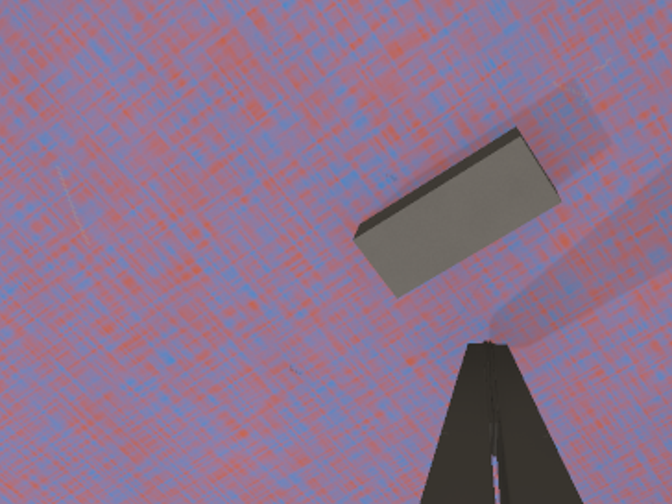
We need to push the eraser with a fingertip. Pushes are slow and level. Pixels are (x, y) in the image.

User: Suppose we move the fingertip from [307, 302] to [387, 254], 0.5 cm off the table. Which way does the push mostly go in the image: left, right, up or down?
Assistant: right

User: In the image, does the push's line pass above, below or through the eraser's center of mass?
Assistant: Through it

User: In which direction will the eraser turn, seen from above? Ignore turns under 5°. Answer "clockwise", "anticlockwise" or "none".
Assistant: none
